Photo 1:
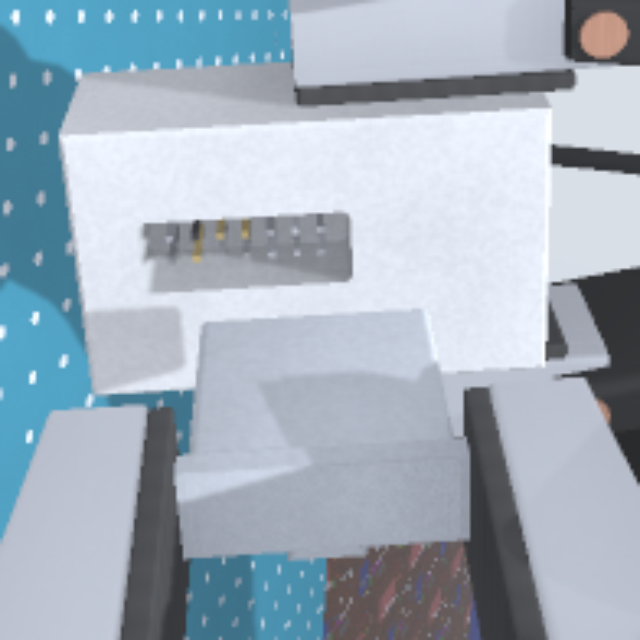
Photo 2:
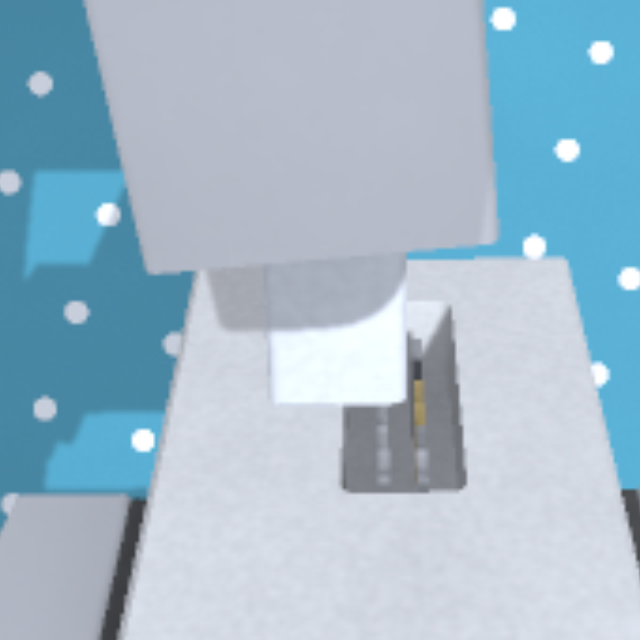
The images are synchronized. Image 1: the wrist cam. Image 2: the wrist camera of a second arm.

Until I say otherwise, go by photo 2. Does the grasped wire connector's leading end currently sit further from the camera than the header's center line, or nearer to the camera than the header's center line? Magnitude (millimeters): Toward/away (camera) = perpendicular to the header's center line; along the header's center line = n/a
Nearer, 6 mm

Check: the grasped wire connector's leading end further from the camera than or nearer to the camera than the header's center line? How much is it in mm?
Nearer, 6 mm

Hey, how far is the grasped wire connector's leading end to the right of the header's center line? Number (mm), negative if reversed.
-4

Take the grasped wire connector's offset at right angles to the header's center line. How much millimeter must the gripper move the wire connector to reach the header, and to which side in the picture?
4 mm to the right

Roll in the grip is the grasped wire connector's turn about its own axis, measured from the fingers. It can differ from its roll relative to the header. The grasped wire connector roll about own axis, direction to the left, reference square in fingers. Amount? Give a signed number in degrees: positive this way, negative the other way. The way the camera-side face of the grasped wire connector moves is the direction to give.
0.0
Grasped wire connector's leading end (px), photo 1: x=316, y=348
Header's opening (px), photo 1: x=245, y=253
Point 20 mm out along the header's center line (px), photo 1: x=240, y=377
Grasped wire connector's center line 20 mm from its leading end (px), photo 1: x=324, y=504
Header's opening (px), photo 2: x=401, y=387
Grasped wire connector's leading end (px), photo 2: x=341, y=302
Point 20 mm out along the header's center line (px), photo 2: x=399, y=126
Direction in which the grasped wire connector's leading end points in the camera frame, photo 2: [0.00, 0.91, 0.42]
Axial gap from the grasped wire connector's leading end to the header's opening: 11 mm
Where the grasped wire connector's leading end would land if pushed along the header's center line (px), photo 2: x=345, y=450
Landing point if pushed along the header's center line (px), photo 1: x=312, y=281
